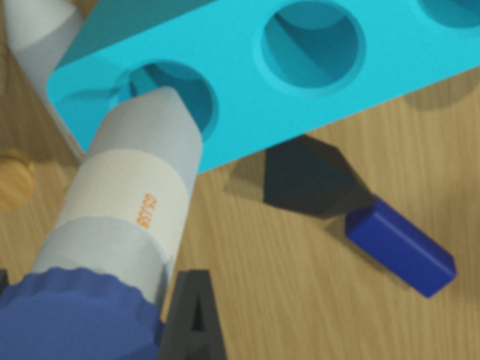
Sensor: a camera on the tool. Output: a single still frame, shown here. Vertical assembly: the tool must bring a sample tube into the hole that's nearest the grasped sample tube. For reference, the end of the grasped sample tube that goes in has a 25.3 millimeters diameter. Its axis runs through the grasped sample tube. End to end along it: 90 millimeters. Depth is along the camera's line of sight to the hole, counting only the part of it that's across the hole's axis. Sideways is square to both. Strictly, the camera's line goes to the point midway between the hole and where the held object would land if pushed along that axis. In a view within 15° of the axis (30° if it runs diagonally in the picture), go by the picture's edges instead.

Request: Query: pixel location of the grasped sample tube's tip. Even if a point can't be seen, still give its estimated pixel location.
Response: (166, 97)
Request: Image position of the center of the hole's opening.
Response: (164, 108)
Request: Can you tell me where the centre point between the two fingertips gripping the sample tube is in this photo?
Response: (96, 293)
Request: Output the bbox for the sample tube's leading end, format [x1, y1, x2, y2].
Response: [154, 86, 178, 107]
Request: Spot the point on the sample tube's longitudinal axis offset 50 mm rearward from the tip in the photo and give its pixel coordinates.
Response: (124, 213)
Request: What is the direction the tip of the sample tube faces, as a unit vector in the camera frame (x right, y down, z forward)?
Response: [0.01, -0.41, 0.91]
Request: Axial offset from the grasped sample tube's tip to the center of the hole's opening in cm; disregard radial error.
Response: 0.24 cm
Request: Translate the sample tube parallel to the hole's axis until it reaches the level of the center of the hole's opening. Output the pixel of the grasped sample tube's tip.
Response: (168, 92)
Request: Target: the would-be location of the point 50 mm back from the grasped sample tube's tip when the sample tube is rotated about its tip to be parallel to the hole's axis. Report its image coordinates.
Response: (124, 213)
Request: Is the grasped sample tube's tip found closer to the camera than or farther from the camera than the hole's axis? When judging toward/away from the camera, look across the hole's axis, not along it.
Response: Closer
